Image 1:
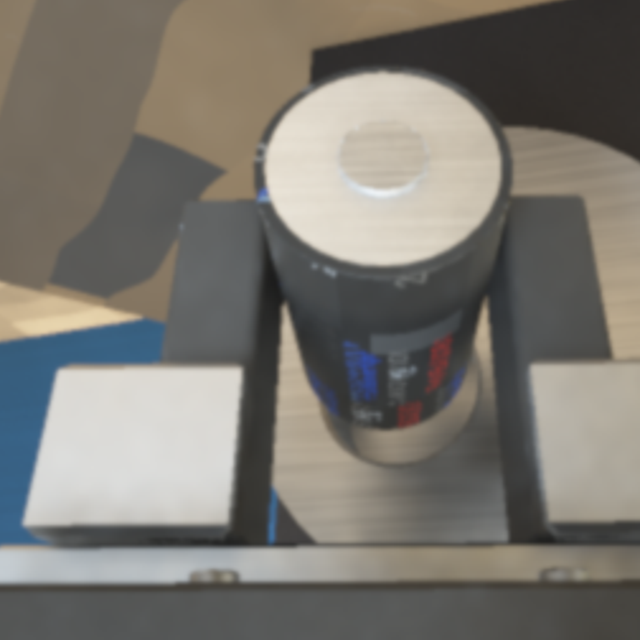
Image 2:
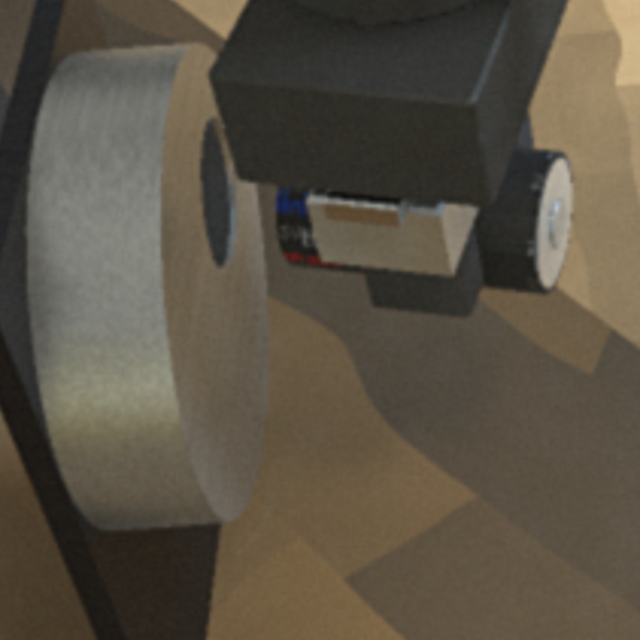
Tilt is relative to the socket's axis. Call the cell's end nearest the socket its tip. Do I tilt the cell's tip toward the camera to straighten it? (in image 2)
Yes.
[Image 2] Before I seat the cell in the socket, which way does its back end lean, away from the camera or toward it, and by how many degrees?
Toward the camera, by 11.2 degrees.
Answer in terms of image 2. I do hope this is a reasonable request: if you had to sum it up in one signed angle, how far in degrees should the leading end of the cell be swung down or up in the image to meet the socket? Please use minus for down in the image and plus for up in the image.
-9.9°
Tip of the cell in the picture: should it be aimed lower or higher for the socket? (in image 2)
lower
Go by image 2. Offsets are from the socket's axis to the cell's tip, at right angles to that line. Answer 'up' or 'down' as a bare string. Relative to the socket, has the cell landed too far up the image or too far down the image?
down
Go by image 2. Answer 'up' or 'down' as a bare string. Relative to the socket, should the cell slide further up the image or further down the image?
up
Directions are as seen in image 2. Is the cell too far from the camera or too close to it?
Too close to the camera, by 2.0 mm.
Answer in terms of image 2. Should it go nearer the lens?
No
